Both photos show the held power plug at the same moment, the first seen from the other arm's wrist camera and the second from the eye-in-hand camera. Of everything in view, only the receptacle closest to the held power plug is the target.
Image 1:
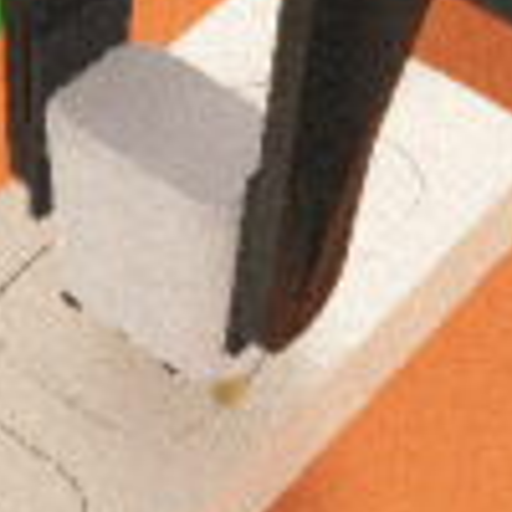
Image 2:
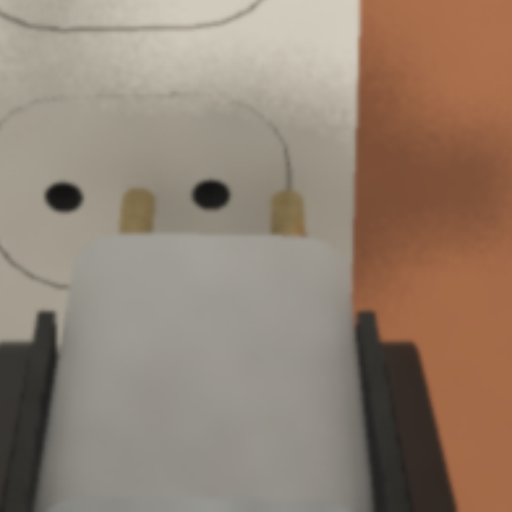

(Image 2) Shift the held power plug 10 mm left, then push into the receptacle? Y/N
No. Swing the held power plug's rear end 3 degrees toward the camera, pivoting on its tip. Then make that move, and guide it straight in.

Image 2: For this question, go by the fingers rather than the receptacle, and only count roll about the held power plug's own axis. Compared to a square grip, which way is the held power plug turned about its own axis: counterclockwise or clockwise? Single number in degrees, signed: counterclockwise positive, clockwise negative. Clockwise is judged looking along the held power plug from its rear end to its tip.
0

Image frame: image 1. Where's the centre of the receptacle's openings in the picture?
(128, 328)

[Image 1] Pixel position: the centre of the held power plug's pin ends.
(178, 361)

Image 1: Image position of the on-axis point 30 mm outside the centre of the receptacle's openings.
(130, 191)

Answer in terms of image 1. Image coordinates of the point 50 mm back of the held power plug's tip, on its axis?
(174, 129)

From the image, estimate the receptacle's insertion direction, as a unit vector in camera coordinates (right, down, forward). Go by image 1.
[-0.04, 0.58, 0.81]

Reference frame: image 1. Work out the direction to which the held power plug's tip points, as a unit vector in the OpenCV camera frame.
[0.00, 0.56, 0.83]

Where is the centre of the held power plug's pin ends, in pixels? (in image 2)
(212, 198)

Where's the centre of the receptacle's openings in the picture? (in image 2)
(137, 196)

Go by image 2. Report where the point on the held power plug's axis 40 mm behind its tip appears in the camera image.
(205, 479)

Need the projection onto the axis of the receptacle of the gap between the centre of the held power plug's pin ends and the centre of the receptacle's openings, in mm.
0 mm

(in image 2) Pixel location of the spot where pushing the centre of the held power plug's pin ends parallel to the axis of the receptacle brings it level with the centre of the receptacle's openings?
(212, 197)

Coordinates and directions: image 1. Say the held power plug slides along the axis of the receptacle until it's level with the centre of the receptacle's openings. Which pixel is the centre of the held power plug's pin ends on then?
(178, 363)
